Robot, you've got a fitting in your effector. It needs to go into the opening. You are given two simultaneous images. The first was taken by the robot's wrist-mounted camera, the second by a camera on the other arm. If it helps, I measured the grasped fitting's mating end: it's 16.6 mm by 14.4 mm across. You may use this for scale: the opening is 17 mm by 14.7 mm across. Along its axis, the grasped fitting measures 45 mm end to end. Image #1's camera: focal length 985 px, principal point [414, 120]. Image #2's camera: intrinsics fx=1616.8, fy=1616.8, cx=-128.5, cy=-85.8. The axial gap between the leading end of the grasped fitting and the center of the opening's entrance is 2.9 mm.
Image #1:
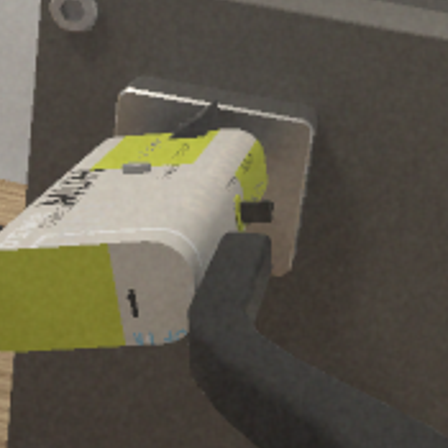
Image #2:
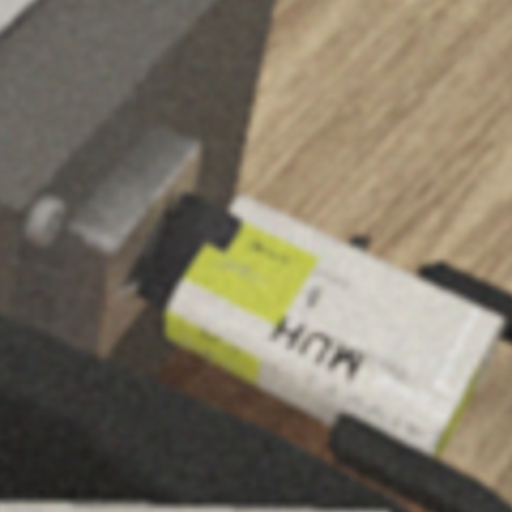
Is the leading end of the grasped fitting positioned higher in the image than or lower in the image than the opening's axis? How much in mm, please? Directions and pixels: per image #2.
higher, 2 mm
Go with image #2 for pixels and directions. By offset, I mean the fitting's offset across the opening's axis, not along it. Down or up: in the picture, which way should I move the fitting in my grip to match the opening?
down
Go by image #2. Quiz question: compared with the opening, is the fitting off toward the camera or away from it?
Toward it
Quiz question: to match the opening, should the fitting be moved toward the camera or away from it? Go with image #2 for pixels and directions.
Away from it
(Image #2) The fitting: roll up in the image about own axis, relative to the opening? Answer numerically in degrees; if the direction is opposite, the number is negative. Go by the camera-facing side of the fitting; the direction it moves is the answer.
-15
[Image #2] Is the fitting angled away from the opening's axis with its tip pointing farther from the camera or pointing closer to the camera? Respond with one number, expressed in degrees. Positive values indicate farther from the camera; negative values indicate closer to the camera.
2
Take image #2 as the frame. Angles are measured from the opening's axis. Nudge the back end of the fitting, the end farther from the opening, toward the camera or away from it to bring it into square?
Away from it
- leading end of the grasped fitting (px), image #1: [192, 156]
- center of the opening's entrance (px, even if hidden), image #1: [205, 186]
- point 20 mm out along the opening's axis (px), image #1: [172, 243]
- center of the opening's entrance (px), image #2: [150, 254]
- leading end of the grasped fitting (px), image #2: [166, 244]
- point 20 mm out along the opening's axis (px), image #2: [274, 316]
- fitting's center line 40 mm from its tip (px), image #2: [432, 379]
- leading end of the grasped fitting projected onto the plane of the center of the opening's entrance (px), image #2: [148, 236]
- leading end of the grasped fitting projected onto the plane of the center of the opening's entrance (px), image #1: [197, 150]
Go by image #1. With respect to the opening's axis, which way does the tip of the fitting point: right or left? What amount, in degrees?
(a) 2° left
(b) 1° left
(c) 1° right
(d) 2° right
d
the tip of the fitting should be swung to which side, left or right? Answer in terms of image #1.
left
